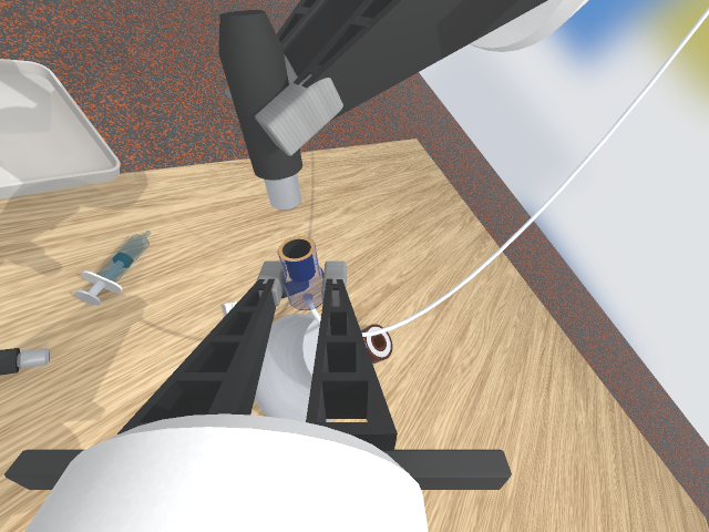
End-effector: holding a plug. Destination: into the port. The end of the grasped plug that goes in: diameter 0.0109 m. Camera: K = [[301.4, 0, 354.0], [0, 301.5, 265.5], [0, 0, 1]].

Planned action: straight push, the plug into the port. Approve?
Yes. It's lined up and straight, so slide it straight in.
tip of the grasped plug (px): (287, 204)
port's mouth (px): (296, 248)
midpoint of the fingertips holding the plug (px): (254, 122)
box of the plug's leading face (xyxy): [276, 198, 297, 210]
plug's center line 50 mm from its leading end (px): (245, 23)
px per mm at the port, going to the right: 2.5
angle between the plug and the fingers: 64°
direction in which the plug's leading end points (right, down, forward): [0.04, 0.70, 0.72]
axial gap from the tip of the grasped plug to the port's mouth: 21 mm
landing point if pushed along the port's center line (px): (297, 248)
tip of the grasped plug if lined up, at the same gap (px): (286, 204)
